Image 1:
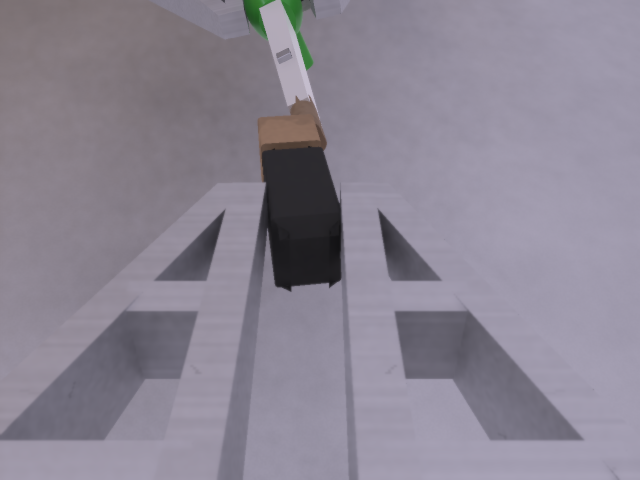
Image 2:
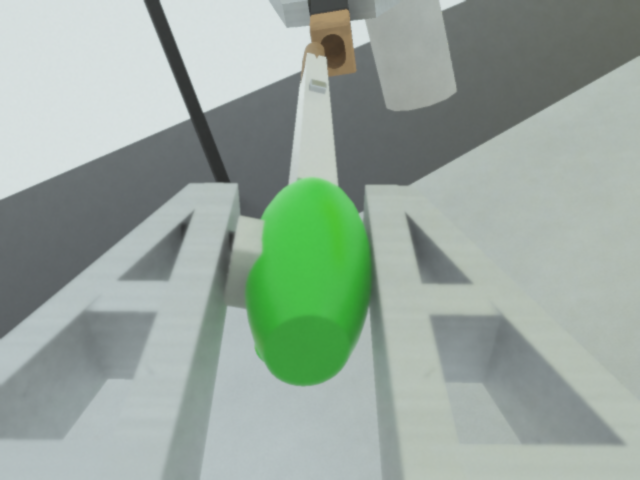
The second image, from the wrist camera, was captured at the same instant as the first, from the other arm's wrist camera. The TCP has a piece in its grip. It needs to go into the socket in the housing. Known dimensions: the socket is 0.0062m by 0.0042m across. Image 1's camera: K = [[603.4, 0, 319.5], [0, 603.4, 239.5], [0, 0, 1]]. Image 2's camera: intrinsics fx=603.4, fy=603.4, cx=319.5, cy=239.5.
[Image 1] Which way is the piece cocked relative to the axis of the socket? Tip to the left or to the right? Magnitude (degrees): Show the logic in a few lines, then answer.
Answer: Tip at (311, 139)
50 mm back along its center line: (276, 17)
If it were straight, that would be at (278, 20)
The difference has a component of 1.2 px to the left
At about 5.06 px/mm, that's 1.2 / 5.06 = 0.2 mm
Its tail end leans asin(0.2 / 50) = 0° that way
So: 0°
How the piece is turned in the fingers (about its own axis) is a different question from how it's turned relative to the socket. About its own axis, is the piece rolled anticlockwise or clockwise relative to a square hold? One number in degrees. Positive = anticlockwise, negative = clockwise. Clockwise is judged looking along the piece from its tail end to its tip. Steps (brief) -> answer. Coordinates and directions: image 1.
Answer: Across its tip, its midline runs from (299, 144) to (323, 133)
Square in the fingers, that would run from (298, 142) to (324, 136)
So it's rolled about 13° clockwise
So: -13
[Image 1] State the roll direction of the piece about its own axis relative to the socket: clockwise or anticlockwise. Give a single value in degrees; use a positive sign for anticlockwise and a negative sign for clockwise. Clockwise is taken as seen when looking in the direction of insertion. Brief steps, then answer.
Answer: Across its tip, its midline runs from (299, 144) to (323, 133)
Matched to the socket, that would run from (298, 140) to (324, 138)
So it's rolled about 23° clockwise
So: -23
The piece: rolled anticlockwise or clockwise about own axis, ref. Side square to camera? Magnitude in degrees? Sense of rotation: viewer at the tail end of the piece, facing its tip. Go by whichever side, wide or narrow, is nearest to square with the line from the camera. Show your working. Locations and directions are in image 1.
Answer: Across its tip, its midline runs from (299, 144) to (323, 133)
Square to the camera, that would run from (299, 142) to (324, 135)
So it's rolled about 9° clockwise
So: 9° clockwise
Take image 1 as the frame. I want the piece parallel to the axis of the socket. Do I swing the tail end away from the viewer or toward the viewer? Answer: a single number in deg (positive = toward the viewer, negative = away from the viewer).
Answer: -1
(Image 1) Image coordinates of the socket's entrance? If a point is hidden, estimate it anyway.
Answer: (286, 146)
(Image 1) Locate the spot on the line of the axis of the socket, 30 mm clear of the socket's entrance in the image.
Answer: (269, 61)
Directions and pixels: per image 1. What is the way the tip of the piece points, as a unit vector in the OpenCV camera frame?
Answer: [0.15, 0.61, -0.78]
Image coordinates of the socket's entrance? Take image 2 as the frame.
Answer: (333, 51)
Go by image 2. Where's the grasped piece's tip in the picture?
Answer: (313, 56)
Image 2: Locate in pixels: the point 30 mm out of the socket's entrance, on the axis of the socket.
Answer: (336, 131)
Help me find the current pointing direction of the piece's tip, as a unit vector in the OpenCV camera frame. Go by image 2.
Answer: [0.00, -0.59, 0.81]
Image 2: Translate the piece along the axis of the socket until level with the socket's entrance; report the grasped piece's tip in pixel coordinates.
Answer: (313, 54)
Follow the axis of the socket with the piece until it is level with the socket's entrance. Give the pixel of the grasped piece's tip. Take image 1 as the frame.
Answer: (312, 143)
